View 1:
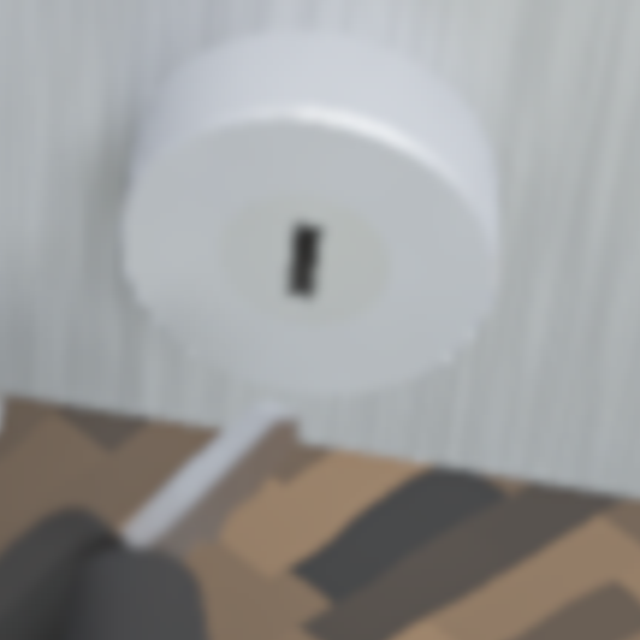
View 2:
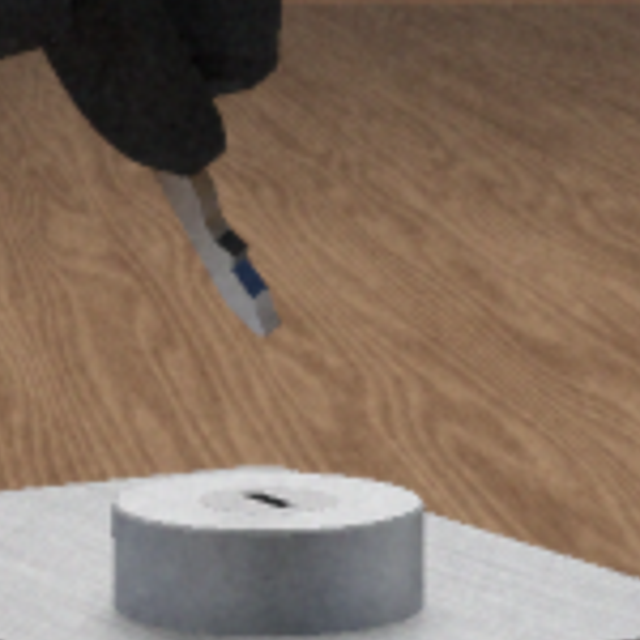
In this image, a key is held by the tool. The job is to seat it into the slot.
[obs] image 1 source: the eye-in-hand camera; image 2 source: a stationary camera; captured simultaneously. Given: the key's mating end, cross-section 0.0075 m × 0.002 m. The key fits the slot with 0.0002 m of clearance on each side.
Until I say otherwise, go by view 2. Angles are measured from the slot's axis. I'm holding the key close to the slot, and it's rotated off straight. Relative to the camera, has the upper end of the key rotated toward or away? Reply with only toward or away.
toward
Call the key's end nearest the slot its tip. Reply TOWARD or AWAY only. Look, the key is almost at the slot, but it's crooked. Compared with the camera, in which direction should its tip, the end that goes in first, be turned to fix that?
TOWARD
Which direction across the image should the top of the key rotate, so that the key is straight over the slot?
Right
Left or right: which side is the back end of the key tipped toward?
Left
